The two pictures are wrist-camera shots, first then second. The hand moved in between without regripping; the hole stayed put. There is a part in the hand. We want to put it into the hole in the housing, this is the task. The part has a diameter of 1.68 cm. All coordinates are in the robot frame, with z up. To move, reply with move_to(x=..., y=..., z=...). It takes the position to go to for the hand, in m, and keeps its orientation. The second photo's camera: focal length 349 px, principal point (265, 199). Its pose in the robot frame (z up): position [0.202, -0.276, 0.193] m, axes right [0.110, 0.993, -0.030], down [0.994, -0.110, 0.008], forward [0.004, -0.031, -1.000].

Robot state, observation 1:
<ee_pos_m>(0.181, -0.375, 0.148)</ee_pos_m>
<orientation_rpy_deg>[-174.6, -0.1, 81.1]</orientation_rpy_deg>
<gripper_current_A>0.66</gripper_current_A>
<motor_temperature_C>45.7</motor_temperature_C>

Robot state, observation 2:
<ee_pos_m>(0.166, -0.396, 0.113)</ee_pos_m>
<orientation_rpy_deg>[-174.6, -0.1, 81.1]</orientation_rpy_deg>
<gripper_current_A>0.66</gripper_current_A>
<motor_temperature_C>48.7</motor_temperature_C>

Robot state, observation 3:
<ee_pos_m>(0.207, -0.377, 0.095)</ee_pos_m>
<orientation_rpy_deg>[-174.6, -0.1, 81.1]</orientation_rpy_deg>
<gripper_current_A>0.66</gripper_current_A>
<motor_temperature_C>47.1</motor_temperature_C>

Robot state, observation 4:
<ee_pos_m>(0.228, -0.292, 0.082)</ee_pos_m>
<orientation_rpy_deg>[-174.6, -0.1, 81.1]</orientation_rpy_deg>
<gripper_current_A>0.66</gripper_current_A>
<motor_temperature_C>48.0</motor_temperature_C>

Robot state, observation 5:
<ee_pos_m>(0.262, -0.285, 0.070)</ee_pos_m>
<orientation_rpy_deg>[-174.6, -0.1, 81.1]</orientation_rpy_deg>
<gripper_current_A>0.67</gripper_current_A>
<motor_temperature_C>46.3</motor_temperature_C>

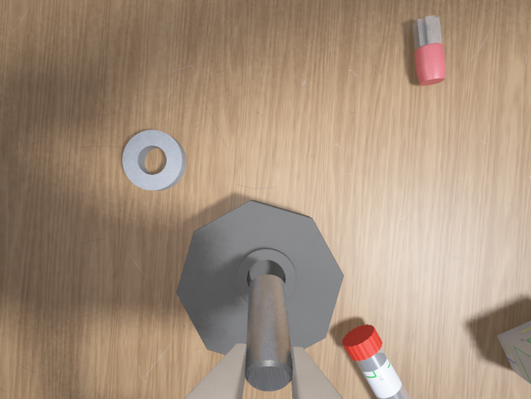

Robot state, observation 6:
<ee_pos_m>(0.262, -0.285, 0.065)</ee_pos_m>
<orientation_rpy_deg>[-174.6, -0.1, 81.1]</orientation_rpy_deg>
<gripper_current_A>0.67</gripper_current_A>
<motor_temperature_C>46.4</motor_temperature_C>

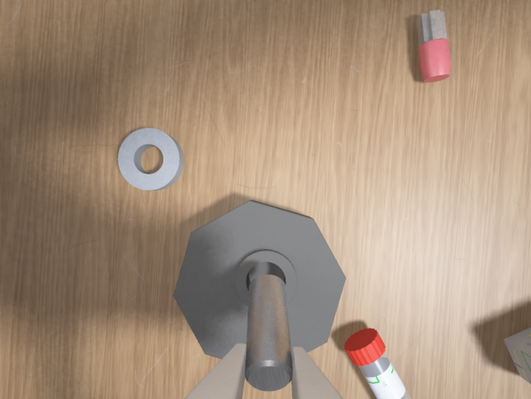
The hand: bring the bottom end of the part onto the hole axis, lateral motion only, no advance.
move_to(x=0.262, y=-0.286, z=0.065)
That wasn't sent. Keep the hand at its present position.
move_to(x=0.262, y=-0.285, z=0.065)
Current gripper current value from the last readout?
0.67 A
